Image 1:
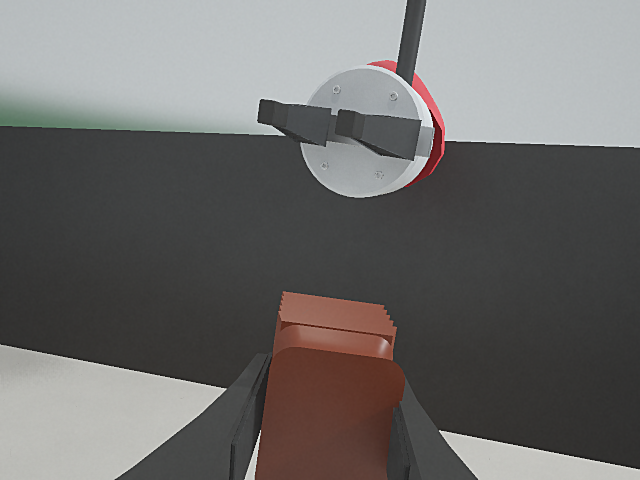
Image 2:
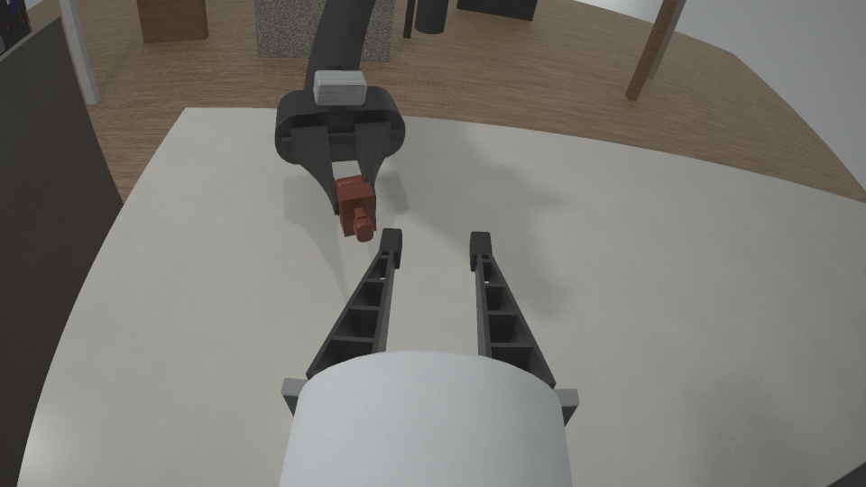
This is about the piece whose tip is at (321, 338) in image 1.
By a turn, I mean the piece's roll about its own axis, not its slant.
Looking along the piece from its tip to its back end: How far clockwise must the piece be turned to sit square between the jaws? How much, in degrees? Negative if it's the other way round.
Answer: 3
